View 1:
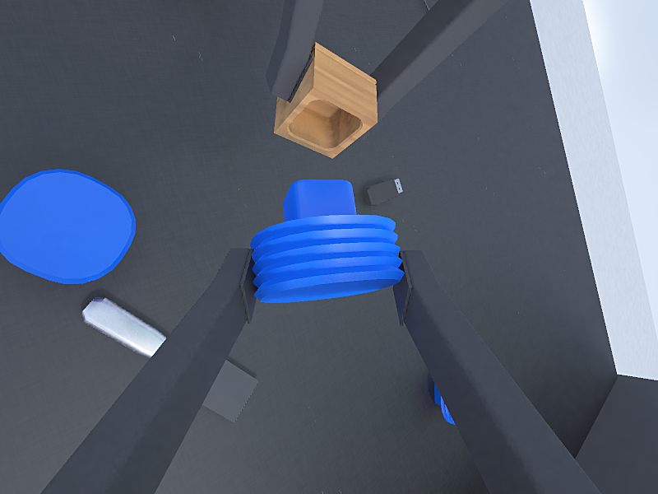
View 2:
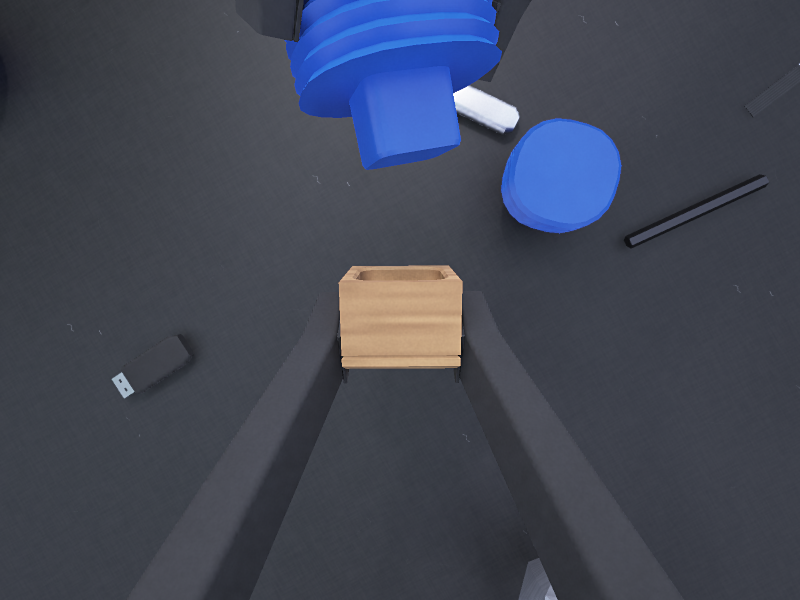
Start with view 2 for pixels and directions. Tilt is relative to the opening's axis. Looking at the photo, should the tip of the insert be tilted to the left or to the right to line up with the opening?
To the left.
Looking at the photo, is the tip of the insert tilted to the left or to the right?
To the right.
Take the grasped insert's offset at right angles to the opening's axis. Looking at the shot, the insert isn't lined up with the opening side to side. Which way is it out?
Right
